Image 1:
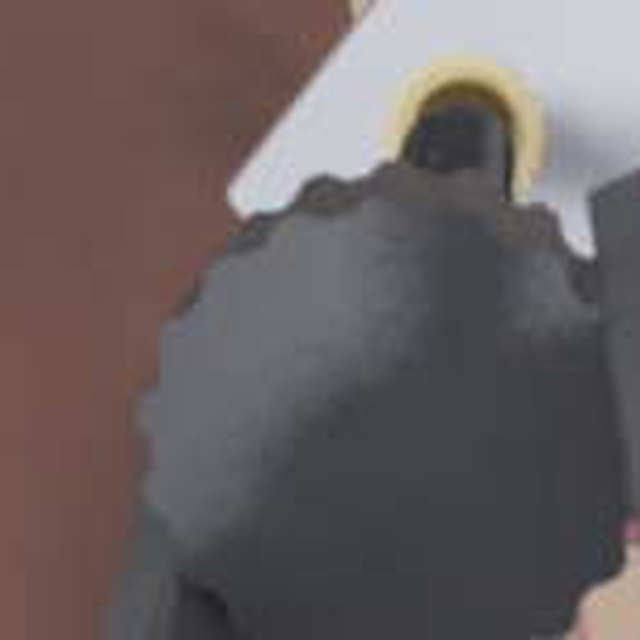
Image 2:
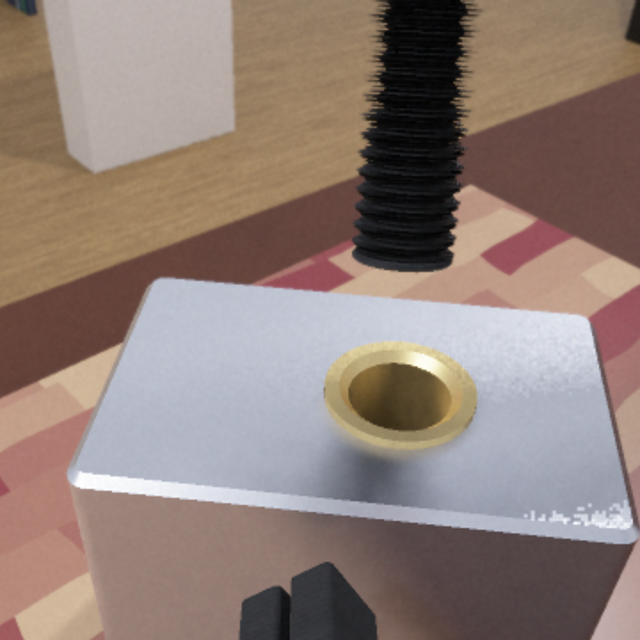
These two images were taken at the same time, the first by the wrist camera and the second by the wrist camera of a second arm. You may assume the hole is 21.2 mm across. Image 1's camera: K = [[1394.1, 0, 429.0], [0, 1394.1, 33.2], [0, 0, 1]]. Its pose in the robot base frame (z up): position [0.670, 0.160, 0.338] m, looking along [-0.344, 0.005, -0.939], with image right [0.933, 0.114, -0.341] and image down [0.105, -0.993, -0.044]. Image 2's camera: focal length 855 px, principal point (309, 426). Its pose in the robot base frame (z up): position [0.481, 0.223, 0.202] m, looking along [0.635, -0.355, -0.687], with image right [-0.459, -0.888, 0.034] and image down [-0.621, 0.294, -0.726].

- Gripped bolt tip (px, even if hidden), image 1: (457, 158)
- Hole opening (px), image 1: (459, 135)
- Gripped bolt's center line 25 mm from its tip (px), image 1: (448, 198)
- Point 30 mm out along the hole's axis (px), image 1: (402, 139)
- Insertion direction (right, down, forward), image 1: [0.34, 0.04, 0.94]
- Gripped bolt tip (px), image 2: (401, 260)
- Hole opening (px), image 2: (400, 388)
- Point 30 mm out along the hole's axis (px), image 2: (418, 261)
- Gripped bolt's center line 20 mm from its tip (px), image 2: (412, 151)
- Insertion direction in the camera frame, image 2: [-0.03, 0.73, 0.69]
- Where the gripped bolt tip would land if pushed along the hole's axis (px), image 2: (389, 361)
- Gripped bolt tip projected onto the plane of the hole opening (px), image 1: (500, 153)
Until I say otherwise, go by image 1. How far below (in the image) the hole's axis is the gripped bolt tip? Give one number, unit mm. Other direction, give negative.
4.1
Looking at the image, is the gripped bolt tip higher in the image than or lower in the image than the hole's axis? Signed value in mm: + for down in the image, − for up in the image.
4.1
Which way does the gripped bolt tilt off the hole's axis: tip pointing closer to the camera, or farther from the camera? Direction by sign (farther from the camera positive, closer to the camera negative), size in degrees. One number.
14
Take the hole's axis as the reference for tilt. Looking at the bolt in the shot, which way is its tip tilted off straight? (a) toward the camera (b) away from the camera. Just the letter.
b
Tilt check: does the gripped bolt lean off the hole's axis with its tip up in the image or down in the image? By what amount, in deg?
13 degrees up
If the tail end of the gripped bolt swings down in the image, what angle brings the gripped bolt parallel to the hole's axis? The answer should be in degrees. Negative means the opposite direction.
-13
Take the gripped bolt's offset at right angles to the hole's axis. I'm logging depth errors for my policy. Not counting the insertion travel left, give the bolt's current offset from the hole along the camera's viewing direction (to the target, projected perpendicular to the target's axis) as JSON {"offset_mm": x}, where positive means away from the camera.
{"offset_mm": -7.6}
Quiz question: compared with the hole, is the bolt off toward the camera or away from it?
Toward it
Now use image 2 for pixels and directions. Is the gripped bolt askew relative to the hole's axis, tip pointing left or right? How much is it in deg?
2 degrees right
